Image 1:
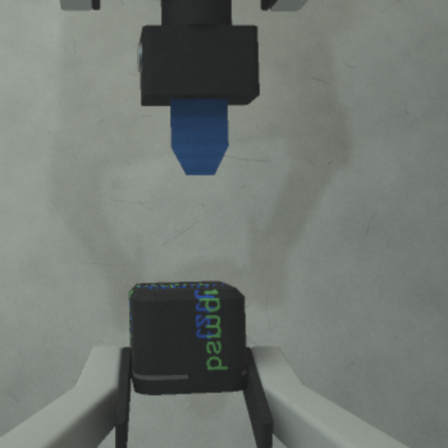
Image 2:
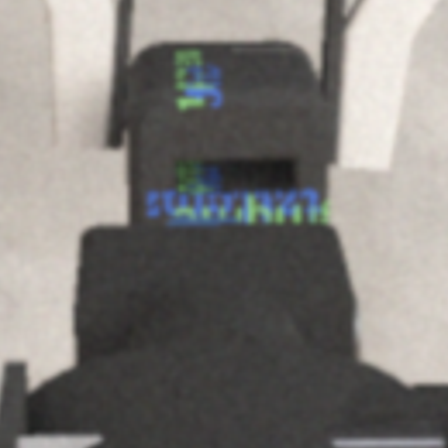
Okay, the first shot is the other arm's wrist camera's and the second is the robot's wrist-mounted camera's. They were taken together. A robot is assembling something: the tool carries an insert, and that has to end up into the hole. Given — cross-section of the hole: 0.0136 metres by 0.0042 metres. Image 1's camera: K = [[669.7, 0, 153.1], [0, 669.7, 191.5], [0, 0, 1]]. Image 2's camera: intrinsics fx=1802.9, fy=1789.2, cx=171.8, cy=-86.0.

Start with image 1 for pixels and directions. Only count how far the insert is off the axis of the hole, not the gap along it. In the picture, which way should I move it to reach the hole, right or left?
left
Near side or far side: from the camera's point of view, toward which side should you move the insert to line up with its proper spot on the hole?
Far side
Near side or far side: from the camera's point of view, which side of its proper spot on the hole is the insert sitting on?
Near side
